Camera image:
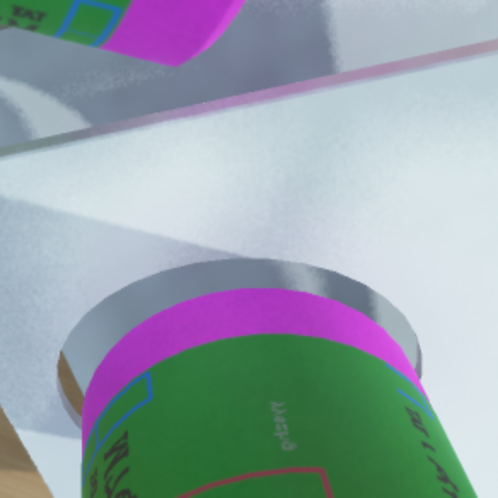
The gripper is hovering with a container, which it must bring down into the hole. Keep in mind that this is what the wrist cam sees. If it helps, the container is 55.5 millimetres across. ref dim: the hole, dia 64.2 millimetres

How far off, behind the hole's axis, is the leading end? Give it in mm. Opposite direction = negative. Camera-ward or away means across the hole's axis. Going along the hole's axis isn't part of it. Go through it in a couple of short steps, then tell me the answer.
Leading end at (246, 414), hole at (235, 382)
Gap along the axis ≈ 8.8 mm
Pushed straight in, it lands at (239, 368)
Its miss has a component of 13.6 px toward the viewer
Scale that way ≈ 3.48 px/mm
Offset = 13.6 / 3.48 = 3.9 mm
Final answer: -3.9
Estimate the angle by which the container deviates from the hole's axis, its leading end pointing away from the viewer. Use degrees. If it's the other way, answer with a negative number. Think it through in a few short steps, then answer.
If it were straight, the container would be seen about 57° from end-on
It's seen about 47° from end-on
Its tail end leans 57 - 47 = 10° toward the viewer, so its leading end points away from the viewer
Final answer: +10
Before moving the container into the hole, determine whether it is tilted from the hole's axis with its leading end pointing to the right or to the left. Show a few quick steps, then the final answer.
Leading end at (246, 414)
10 mm back along its center line: (258, 463)
If it were straight, that would be at (255, 471)
The difference has a component of 3.7 px to the right
At about 6.47 px/mm, that's 3.7 / 6.47 = 0.6 mm
Its tail end leans asin(0.6 / 10) = 3° that way, so its leading end points to the left
Final answer: left
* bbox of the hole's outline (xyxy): [57, 259, 421, 480]
